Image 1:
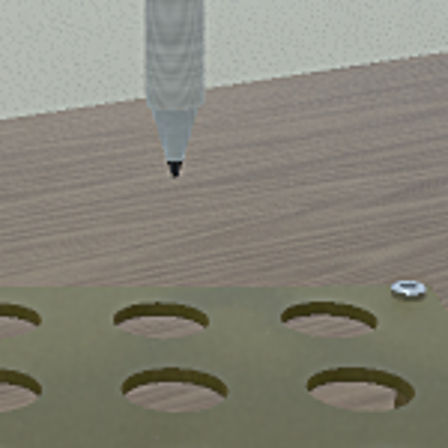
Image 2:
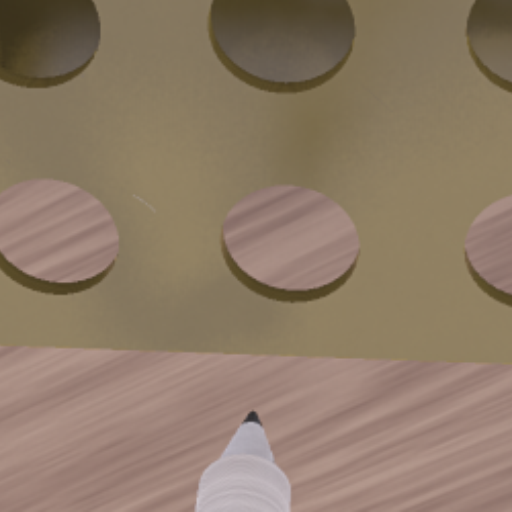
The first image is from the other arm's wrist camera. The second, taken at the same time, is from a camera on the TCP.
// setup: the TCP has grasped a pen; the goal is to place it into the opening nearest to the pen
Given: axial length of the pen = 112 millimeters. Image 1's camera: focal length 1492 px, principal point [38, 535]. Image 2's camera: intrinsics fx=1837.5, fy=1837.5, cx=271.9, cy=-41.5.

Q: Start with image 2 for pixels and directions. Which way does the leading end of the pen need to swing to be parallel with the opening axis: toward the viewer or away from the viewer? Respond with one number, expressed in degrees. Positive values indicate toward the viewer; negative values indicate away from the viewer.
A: 2
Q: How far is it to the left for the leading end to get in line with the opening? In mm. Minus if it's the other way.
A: -0.8
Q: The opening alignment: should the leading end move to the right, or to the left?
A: Right
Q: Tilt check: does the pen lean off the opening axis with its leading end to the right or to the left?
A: Left
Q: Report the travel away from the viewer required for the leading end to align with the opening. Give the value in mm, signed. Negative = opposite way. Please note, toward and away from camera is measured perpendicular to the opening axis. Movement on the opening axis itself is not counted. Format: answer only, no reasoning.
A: -7.0
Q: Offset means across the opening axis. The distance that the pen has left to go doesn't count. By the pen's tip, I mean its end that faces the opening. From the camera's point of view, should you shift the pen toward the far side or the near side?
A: The near side
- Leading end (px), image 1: [175, 177]
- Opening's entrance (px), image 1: [161, 319]
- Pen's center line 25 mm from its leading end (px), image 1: [174, 26]
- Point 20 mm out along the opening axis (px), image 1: [165, 207]
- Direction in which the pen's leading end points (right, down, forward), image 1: [0.05, 0.86, 0.51]
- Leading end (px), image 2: [253, 414]
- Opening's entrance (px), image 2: [289, 244]
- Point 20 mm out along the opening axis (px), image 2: [271, 347]
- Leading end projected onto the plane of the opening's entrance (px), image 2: [275, 290]
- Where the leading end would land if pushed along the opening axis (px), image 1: [169, 305]
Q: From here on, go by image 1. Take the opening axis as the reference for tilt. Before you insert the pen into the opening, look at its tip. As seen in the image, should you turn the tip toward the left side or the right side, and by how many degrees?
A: The left side, 3 degrees
